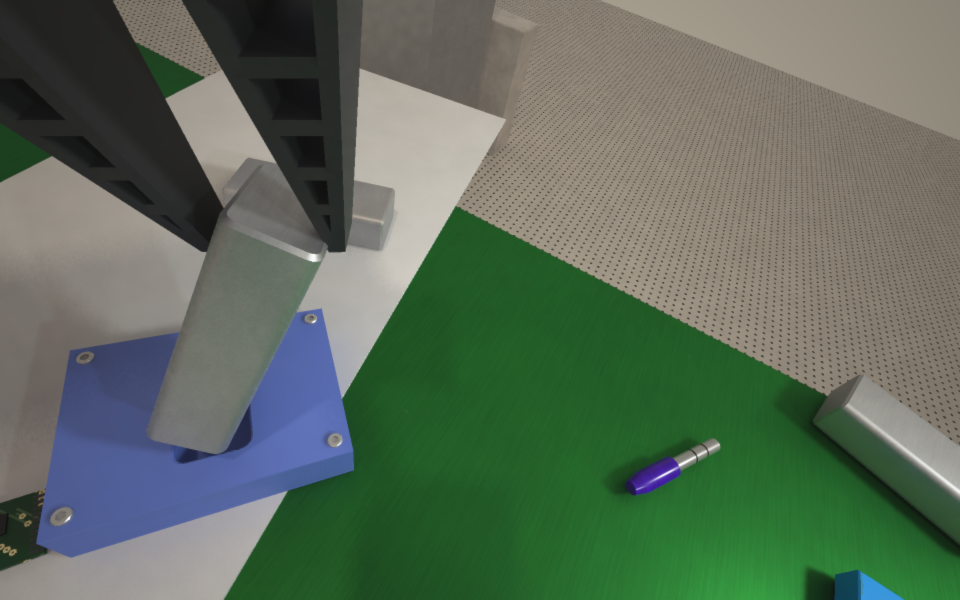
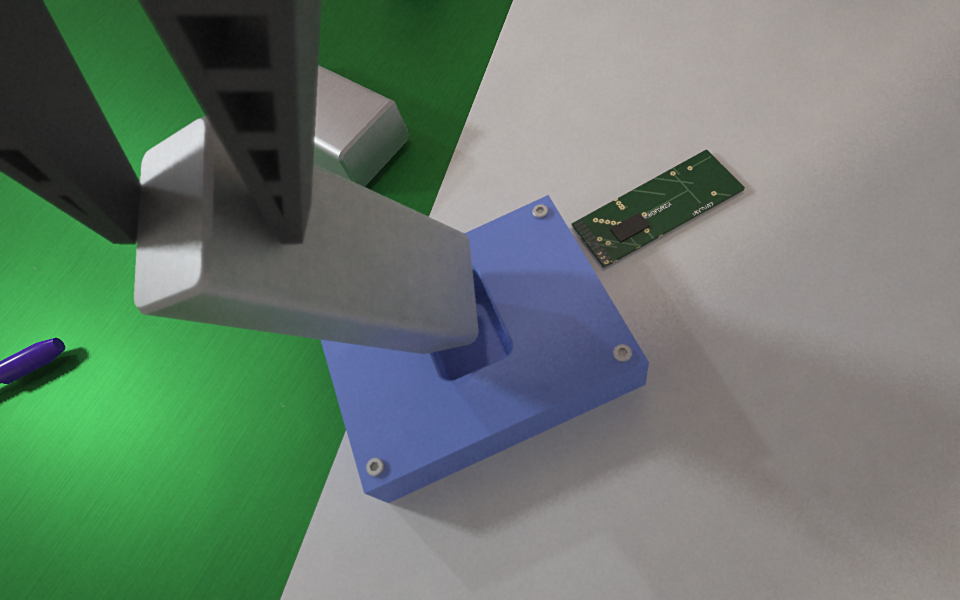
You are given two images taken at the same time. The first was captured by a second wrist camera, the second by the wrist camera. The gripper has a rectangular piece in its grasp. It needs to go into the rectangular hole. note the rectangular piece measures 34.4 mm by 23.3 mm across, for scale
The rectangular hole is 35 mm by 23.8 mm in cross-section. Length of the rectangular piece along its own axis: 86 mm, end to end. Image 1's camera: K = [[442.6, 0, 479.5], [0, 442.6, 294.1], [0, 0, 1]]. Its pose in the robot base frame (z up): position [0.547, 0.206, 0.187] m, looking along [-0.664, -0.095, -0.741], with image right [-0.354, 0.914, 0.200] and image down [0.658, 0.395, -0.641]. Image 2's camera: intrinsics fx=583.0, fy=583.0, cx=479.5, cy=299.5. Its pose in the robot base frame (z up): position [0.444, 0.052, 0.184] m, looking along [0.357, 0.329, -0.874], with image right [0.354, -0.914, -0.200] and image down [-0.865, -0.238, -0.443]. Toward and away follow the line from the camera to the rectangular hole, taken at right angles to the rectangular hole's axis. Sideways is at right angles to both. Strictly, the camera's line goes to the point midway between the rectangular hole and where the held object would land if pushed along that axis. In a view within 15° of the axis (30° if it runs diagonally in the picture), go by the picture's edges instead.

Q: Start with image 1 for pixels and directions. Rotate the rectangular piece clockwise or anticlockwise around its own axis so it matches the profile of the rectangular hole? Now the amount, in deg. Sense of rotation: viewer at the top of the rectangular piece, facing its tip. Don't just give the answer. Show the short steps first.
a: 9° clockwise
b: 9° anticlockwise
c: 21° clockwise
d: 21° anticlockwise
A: Across its tip, its midline runs from (171, 396) to (237, 413)
Matched to the rectangular hole, that would run from (168, 405) to (238, 404)
So it's rolled about 21° clockwise
So: d
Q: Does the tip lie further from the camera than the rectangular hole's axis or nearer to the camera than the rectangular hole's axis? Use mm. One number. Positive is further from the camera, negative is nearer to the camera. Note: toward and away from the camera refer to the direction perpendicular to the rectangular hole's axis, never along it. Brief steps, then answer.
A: Image 1: tip at (205, 405), rectangular hole at (211, 409)
Image 2: tip at (444, 294), rectangular hole at (459, 321)
Let g be the gap along the axis, d the offset away from image 1's camera, and s the offset to the right in image 1
s ≈ -1.1 mm
In image 1 it looks 2.2 mm out along the axis: 0.51 g + 0.86 d = 2.2
In image 2 it looks 9.5 mm out along the axis: 0.47 g - 0.85 d - 0.23 s = 9.5
Solving: g = 11.7 mm, d = -4.4 mm
So: -4.4
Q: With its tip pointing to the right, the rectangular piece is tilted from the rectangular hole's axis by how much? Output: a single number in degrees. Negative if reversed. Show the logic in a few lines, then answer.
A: Tip at (205, 405)
50 mm back along its center line: (248, 303)
If it were straight, that would be at (154, 316)
The difference has a component of 89.6 px to the right
At about 4.23 px/mm, that's 89.6 / 4.23 = 21.2 mm
Its top leans asin(21.2 / 50) = 25° that way, so its tip points to the left
So: -25
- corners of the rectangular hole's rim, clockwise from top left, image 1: (174, 375), (244, 362), (251, 444), (172, 465)
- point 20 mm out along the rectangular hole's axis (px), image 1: (196, 382)
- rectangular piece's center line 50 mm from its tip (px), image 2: (317, 257)
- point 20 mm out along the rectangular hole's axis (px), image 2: (443, 292)
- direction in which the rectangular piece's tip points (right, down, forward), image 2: [0.54, 0.16, 0.83]
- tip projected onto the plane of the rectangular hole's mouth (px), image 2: (453, 310)
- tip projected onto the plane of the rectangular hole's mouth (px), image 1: (213, 419)
